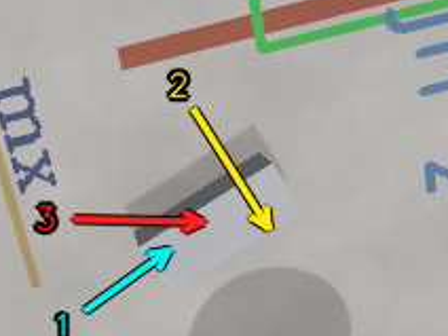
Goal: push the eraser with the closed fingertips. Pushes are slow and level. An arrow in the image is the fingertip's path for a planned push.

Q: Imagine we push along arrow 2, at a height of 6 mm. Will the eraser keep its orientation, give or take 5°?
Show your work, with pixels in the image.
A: The push goes from (194, 110) to (268, 227).
In the image, it goes mostly down.
The center of mass is at (215, 221).
The push's line passes right of the center of mass.
Pushing down, right of the center of mass, turns it clockwise.
Answer: No
